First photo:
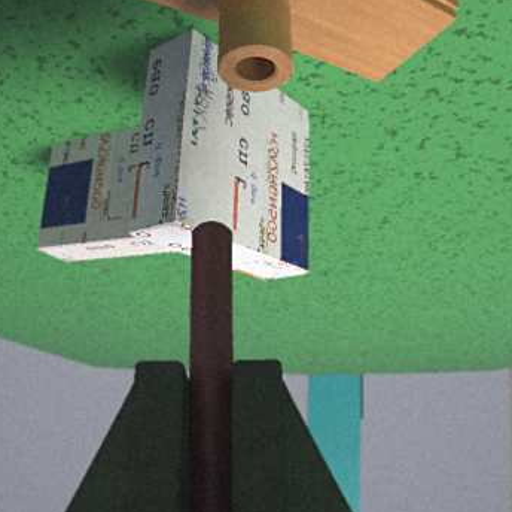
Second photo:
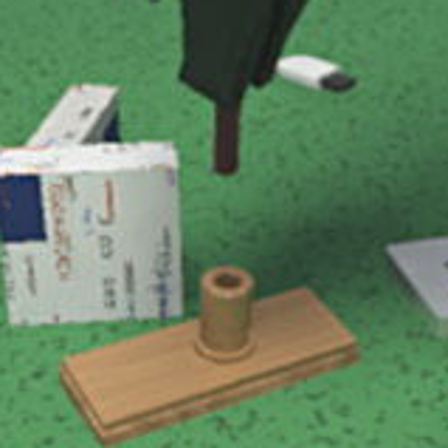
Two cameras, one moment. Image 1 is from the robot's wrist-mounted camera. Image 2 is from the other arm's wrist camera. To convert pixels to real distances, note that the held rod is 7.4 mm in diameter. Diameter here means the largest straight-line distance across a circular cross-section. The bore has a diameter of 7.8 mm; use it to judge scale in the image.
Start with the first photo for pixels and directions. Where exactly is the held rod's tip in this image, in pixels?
(212, 226)
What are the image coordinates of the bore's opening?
(255, 71)
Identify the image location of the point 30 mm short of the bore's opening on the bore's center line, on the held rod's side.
(257, 213)
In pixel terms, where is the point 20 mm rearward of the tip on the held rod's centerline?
(211, 336)
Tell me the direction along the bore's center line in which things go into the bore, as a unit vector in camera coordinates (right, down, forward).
[-0.03, -0.92, 0.38]
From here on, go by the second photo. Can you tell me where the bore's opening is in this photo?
(227, 280)
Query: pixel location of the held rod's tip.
(225, 172)
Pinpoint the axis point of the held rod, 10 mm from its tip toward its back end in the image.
(226, 140)
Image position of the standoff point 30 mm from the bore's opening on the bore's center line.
(231, 190)
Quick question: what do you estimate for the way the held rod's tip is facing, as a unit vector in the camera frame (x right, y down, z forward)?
[-0.07, 0.78, 0.62]
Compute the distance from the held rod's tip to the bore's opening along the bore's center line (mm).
29.2
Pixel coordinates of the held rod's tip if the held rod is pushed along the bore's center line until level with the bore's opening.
(222, 258)
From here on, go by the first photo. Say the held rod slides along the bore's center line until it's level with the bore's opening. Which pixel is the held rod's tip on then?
(214, 93)
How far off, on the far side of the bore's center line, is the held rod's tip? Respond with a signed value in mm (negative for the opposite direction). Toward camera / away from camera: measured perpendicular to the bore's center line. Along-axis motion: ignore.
7.5
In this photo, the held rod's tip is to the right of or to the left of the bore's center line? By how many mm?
8.0 mm left
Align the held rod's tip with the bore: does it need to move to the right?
yes
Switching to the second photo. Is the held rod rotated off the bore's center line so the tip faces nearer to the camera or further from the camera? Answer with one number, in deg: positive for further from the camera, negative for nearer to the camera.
0
